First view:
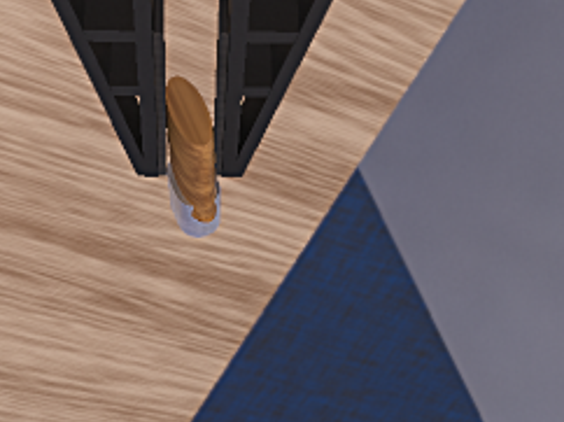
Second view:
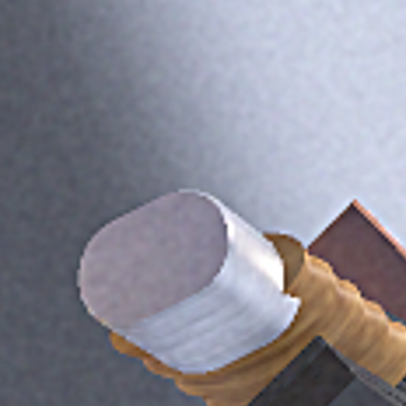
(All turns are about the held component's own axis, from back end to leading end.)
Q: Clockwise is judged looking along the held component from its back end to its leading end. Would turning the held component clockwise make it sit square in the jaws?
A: Yes

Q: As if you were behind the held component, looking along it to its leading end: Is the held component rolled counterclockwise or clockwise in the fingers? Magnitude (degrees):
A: 21.3° counterclockwise

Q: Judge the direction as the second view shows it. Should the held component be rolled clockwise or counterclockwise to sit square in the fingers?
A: Counterclockwise

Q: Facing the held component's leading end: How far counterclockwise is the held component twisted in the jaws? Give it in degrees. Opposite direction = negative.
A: -21.3
